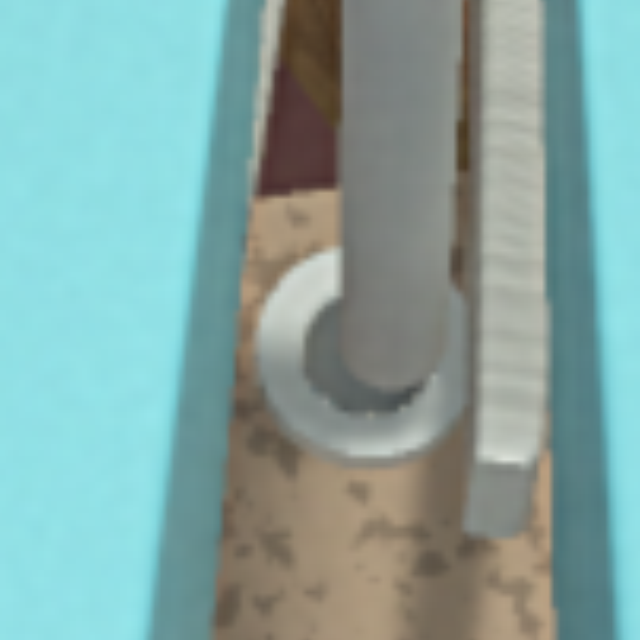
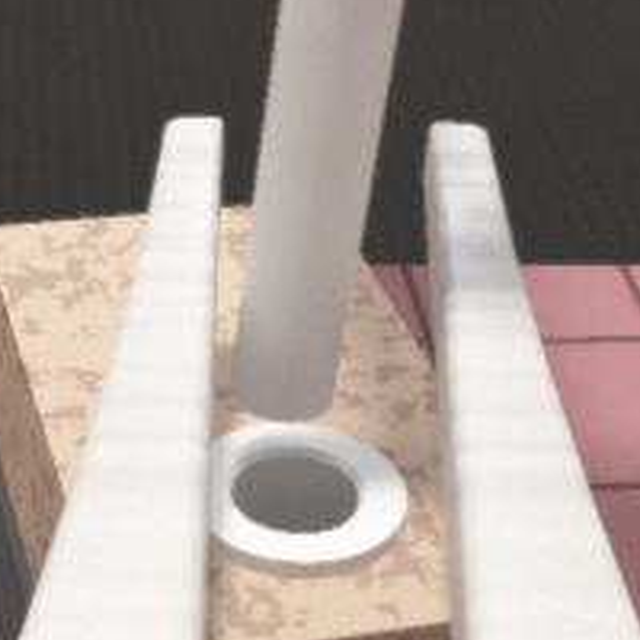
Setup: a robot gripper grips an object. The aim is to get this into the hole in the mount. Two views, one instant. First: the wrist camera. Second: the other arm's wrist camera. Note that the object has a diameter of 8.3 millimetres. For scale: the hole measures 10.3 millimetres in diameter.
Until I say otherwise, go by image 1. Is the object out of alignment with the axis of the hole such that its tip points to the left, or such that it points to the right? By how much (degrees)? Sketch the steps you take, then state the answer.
Tip at (392, 337)
30 mm back along its center line: (400, 79)
If it were straight, that would be at (424, 80)
The difference has a component of 24.1 px to the left
At about 14.29 px/mm, that's 24.1 / 14.29 = 1.7 mm
Its tail end leans asin(1.7 / 30) = 3° that way, so its tip points to the right
Answer: 3° right
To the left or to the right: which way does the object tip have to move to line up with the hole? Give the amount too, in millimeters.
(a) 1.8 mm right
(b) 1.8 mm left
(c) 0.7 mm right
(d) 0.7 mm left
b
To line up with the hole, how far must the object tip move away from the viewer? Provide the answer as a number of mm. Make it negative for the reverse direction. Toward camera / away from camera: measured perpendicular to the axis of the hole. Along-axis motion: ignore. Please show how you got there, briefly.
Image 1: tip at (392, 337), hole at (368, 346)
Image 2: tip at (280, 392), hole at (295, 489)
Let g be the gap along the axis, d the offset away from image 1's camera, and s the offset to the right in image 1
s ≈ 1.8 mm
In image 1 it looks 0.8 mm out along the axis: 0.54 g + 0.84 d - 0.01 s = 0.8
In image 2 it looks 7.5 mm out along the axis: 0.79 g - 0.61 d - 0.02 s = 7.5
Solving: g = 6.9 mm, d = -3.4 mm
Answer: 3.4
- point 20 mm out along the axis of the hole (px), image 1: (386, 186)
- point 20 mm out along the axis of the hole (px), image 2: (316, 274)
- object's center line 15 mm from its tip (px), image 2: (306, 228)
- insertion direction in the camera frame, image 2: [-0.06, 0.84, 0.54]
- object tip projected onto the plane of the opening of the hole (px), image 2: (274, 461)
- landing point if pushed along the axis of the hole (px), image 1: (385, 390)
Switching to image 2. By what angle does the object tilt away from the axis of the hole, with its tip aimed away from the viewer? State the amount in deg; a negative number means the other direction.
0
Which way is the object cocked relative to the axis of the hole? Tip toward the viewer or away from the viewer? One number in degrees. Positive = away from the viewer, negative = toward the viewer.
0
